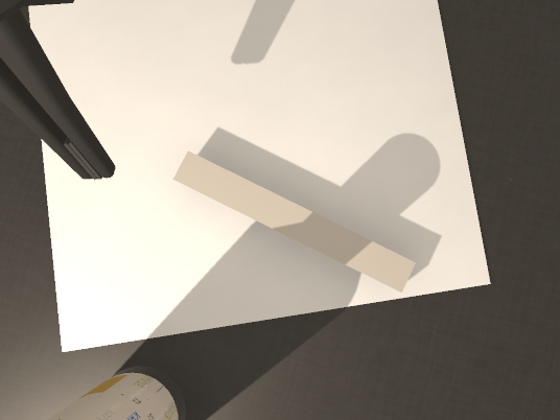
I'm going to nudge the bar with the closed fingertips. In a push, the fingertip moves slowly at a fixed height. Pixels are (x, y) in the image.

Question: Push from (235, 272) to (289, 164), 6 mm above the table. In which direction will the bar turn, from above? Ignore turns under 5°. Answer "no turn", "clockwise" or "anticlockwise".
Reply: clockwise
